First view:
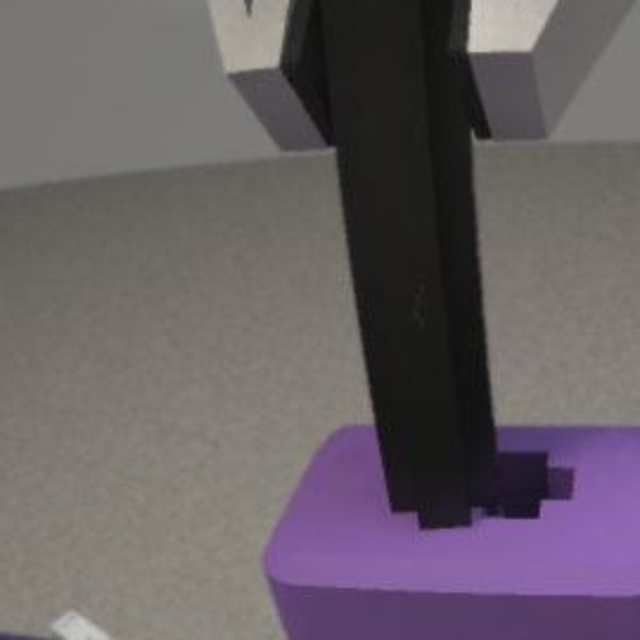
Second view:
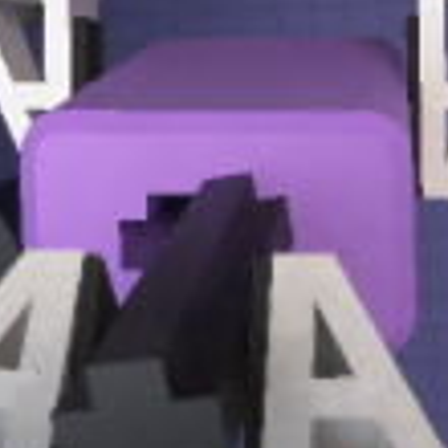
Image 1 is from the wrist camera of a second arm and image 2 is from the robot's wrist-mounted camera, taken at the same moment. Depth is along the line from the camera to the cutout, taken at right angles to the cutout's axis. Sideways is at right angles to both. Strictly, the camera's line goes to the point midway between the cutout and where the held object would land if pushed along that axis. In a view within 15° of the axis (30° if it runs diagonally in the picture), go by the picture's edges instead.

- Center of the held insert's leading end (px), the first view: (446, 494)
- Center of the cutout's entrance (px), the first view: (516, 483)
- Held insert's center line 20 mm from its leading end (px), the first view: (416, 256)
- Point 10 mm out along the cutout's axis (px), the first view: (507, 373)
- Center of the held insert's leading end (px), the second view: (238, 225)
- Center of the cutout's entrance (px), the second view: (174, 246)
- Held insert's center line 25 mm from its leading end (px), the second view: (201, 307)
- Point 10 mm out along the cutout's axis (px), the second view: (156, 276)
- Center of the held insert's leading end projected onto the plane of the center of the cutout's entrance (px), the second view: (238, 225)
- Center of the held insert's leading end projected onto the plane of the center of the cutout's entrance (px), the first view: (447, 496)
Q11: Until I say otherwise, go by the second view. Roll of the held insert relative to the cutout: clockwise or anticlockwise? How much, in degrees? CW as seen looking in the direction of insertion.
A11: 9° anticlockwise
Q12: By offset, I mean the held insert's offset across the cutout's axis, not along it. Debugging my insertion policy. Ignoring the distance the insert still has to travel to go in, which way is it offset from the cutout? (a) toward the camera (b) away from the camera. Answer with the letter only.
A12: a
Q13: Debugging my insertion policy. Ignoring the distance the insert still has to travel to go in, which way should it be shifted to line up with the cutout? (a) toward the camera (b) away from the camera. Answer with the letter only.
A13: b
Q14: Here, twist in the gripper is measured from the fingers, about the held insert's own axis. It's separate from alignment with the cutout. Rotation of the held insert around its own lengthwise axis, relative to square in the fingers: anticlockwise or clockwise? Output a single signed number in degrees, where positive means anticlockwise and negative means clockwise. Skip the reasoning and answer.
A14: 9
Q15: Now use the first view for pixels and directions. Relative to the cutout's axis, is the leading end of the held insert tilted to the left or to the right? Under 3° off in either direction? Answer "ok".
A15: ok
